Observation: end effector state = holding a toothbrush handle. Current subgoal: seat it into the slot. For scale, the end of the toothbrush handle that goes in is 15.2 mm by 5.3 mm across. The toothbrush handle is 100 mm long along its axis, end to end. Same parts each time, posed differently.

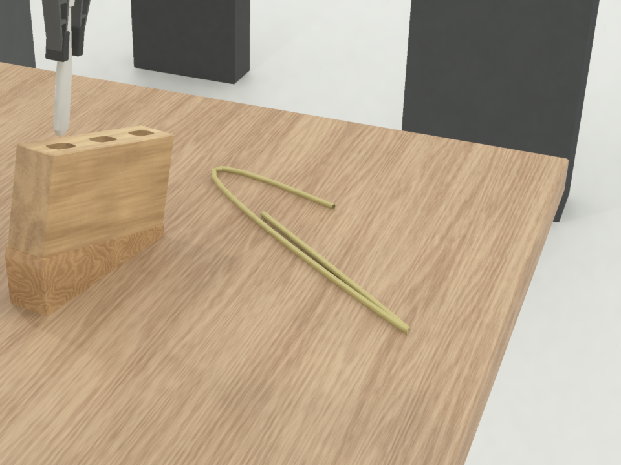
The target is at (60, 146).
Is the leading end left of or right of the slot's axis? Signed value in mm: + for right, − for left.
-1

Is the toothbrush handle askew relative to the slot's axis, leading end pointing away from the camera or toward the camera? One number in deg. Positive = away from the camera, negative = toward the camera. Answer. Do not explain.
3

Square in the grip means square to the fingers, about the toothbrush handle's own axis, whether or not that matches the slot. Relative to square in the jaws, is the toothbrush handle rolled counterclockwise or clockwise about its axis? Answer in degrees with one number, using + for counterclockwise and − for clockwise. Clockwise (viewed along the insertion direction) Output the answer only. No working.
3

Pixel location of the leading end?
(60, 134)

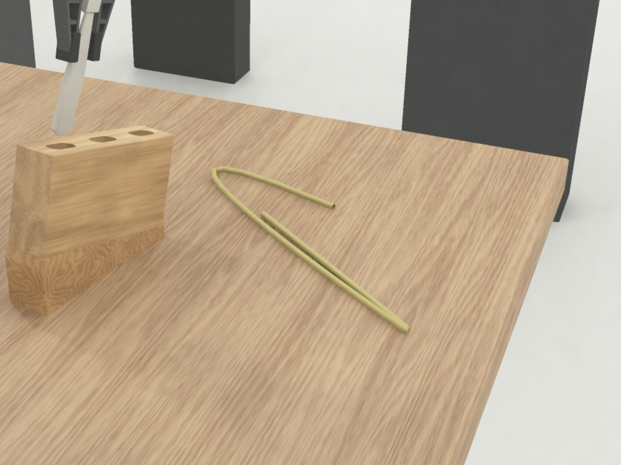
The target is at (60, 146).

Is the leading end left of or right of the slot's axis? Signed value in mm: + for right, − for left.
-1

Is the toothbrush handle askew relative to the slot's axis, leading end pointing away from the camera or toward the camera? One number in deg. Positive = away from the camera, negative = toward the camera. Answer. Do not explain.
6

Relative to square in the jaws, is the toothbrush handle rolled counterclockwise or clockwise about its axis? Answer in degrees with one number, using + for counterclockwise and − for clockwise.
0

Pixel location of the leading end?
(60, 134)

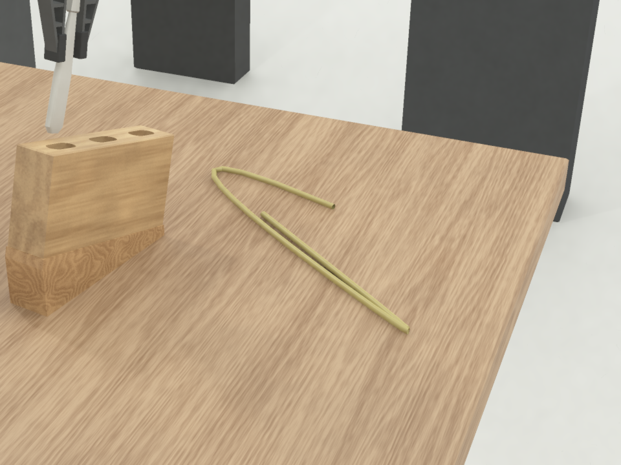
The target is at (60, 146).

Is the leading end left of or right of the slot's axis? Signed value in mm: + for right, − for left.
-6

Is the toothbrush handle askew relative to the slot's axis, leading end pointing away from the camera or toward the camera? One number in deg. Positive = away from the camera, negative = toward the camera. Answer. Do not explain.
-5

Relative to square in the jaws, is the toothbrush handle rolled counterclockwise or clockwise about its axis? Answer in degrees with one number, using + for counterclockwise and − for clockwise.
7

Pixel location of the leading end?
(52, 132)

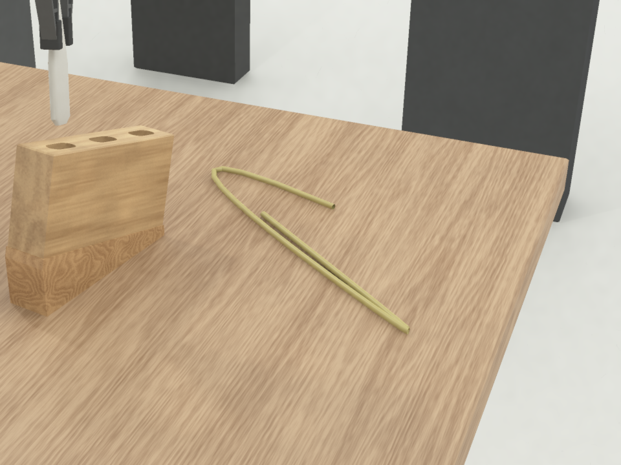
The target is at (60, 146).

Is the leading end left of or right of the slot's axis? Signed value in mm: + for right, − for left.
-1

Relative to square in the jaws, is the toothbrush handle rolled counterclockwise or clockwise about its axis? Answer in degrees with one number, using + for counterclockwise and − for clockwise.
-18

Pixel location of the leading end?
(60, 124)

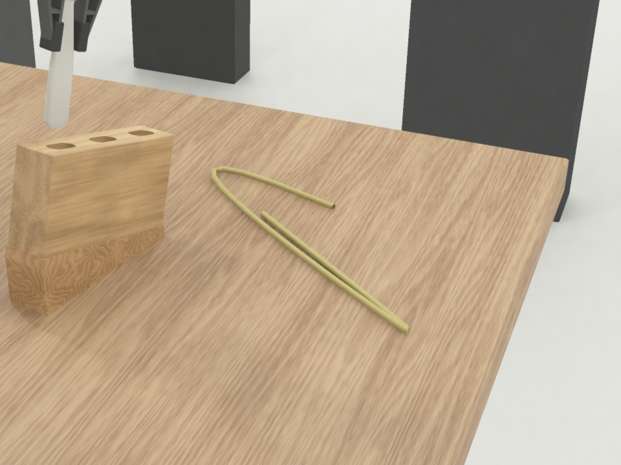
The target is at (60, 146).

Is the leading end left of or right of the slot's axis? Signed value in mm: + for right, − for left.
-4

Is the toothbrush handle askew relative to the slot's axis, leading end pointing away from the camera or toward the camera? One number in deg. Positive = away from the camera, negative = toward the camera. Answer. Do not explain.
-1

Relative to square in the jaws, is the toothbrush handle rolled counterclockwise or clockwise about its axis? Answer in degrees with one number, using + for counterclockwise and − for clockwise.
-8

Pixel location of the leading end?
(55, 127)

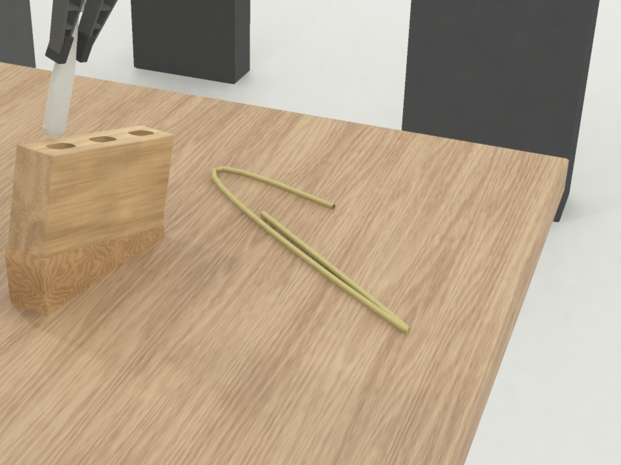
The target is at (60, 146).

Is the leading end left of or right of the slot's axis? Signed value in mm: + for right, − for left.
-5

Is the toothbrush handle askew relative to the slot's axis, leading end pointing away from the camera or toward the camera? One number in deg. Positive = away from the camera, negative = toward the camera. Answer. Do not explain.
-5

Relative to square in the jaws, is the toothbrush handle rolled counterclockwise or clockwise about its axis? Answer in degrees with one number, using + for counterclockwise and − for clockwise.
-12

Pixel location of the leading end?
(53, 135)
